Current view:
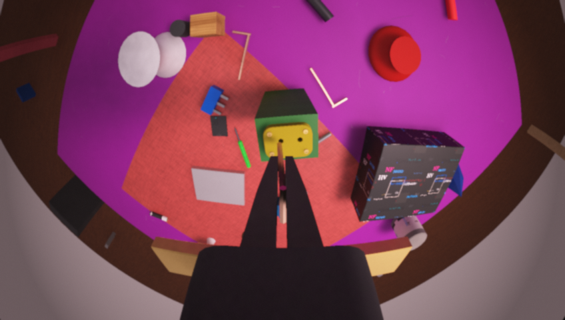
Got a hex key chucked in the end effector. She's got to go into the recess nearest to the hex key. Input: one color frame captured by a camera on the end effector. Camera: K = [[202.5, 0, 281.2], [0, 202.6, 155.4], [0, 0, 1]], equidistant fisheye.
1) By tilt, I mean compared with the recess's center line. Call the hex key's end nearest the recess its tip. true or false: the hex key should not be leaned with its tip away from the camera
true
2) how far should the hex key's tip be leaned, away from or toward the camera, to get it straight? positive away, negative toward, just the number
-3°
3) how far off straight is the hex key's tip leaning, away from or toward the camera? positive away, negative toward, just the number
+3°
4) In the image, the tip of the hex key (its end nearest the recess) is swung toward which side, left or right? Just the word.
left
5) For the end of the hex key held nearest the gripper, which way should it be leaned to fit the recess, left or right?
left
